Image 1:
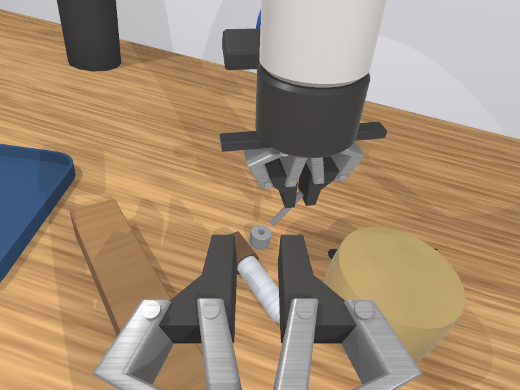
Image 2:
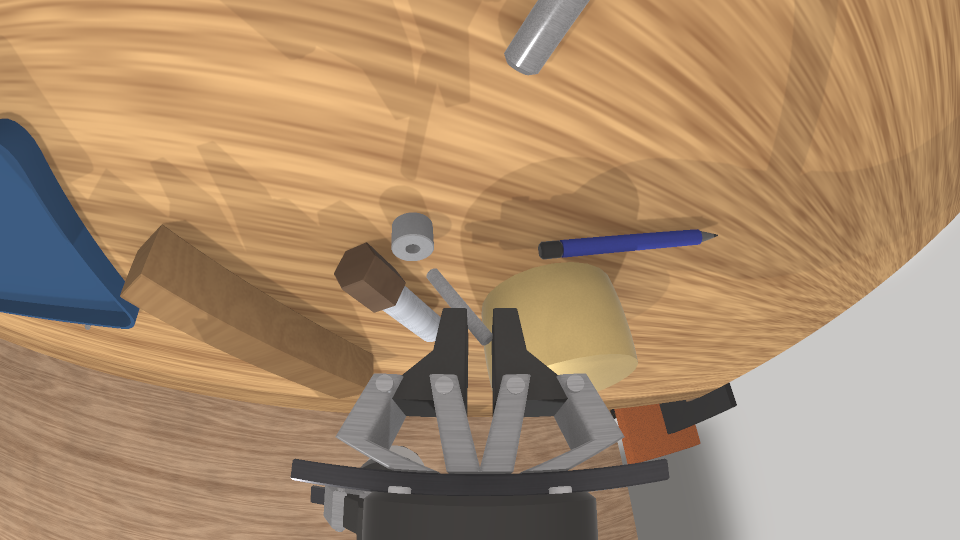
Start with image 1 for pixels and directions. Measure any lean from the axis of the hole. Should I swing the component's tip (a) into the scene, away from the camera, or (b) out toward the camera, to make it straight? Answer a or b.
a

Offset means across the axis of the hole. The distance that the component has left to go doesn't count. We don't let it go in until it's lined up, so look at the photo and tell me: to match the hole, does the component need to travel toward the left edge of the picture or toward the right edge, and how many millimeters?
Toward the left edge, 6.2 mm

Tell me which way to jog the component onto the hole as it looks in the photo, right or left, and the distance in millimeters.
Left, 6.2 millimeters

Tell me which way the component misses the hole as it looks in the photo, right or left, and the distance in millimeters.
Right, 6.2 millimeters

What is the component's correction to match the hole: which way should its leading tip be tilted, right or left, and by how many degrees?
Right, 27 degrees

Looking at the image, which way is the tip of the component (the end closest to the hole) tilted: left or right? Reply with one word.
left

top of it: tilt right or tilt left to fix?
left
